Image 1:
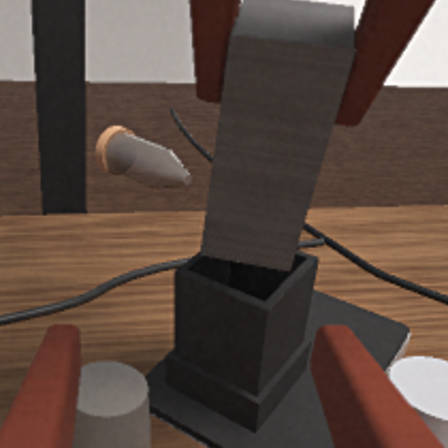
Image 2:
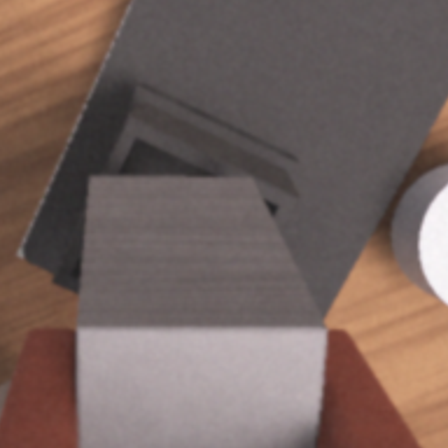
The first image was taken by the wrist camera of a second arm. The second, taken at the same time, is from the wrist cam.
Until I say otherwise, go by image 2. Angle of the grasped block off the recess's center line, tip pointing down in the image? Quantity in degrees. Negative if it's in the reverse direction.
-6
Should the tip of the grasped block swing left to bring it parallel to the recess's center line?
no
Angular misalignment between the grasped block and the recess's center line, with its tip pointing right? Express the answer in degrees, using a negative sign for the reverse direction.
-5
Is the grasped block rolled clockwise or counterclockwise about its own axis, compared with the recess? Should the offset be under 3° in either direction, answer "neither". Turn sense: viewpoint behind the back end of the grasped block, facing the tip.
counterclockwise
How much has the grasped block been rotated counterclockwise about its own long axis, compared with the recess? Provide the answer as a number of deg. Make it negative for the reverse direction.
+25
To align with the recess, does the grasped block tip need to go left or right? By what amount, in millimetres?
right, 0.3 mm
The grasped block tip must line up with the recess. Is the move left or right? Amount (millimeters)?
right, 0.3 mm
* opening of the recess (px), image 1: (247, 263)
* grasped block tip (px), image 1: (249, 236)
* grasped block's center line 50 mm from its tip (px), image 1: (288, 53)
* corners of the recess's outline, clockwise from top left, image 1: (186, 269), (233, 231), (307, 257), (264, 301)
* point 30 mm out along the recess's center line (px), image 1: (257, 165)
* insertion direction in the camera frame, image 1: [0.03, 0.78, 0.63]
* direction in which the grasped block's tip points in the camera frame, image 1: [-0.04, 0.69, 0.73]
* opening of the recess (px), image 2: (172, 241)
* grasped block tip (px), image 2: (168, 252)
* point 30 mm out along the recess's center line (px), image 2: (163, 288)
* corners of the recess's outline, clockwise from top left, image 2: (135, 136), (279, 206), (207, 342), (70, 276)
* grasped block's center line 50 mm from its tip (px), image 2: (192, 406)
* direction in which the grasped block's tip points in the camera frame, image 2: [0.02, -0.36, 0.93]
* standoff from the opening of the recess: 9.0 mm
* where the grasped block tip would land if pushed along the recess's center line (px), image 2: (171, 240)
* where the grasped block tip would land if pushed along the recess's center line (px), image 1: (246, 263)
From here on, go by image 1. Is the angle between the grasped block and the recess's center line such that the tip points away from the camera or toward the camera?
away
